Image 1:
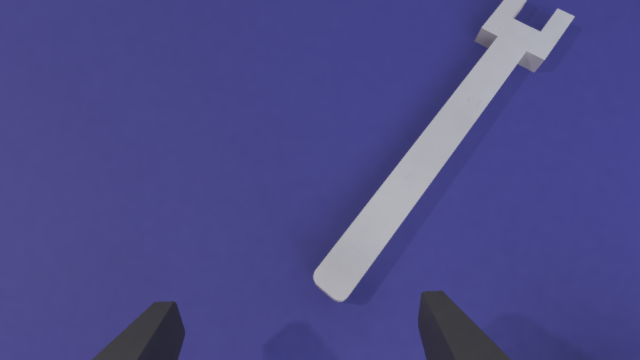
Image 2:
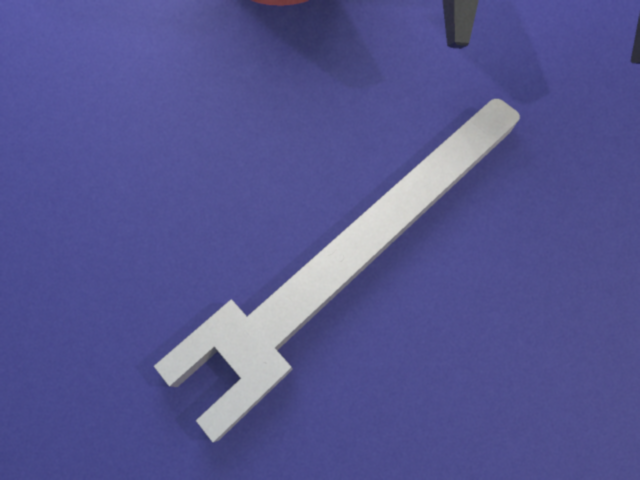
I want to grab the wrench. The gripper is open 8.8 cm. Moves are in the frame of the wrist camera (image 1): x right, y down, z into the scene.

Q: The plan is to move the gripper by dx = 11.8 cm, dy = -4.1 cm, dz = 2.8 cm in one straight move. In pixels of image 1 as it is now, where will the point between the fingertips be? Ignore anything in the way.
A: (566, 196)

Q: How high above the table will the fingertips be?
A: 2.7 cm

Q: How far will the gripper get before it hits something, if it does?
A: All the way
